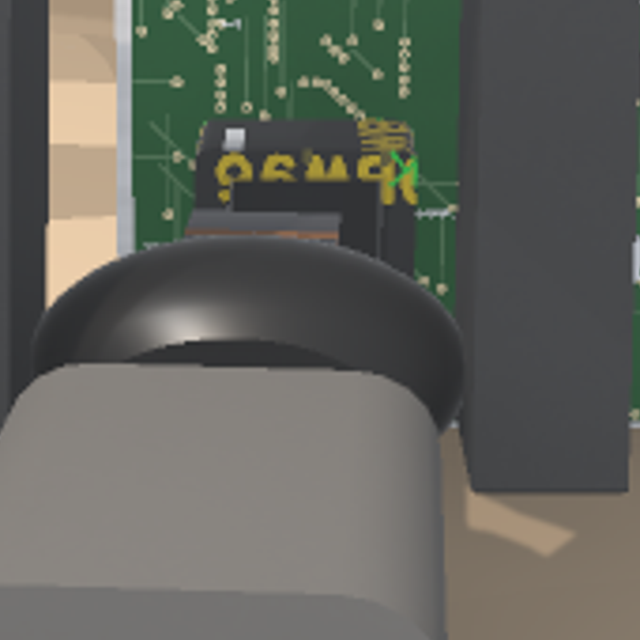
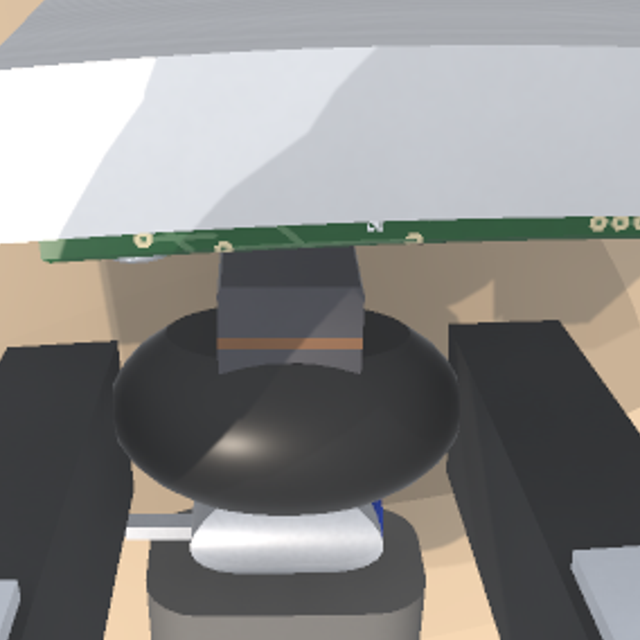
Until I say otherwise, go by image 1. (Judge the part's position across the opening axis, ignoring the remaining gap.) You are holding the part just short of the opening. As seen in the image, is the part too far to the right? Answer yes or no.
No

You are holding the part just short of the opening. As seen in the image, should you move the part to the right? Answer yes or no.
Yes

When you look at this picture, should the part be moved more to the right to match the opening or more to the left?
right

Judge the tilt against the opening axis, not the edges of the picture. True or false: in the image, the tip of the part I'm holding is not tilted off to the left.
True

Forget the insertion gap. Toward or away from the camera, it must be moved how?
Away from the camera

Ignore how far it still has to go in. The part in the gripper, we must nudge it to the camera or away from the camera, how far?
Away from the camera, 2.0 mm.

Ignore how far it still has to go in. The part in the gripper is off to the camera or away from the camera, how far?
To the camera, 2.0 mm.
